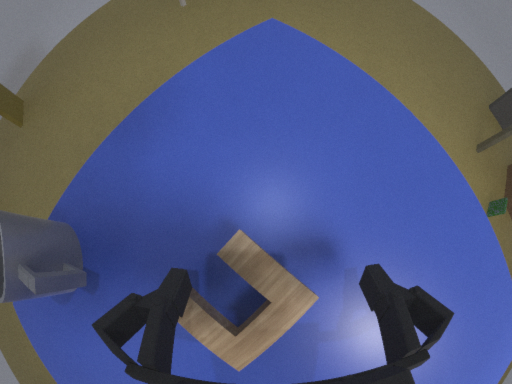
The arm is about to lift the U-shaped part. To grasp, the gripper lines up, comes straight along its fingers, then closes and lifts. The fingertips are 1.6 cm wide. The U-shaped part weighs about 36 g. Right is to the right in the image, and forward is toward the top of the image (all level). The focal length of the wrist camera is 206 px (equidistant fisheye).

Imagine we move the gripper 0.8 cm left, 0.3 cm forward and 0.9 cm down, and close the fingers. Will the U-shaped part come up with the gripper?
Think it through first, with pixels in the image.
Open fingertips: (183, 270) and (345, 269)
Their height above the table: 1.8 cm
Way in: clear.
The fingers overlap it by 0.3 cm from their tips.
They meet a corner or a slope.
That's too steep for friction to hold.
Answer: No

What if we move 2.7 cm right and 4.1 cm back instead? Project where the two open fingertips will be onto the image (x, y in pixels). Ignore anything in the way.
(235, 342) and (390, 324)

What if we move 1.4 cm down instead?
(196, 274) and (352, 271)

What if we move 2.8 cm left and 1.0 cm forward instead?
(149, 259) and (319, 264)

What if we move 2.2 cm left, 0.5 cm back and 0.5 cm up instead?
(154, 284) and (332, 289)

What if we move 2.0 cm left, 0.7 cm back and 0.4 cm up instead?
(157, 286) and (334, 290)

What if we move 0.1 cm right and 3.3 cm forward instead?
(192, 224) and (362, 222)
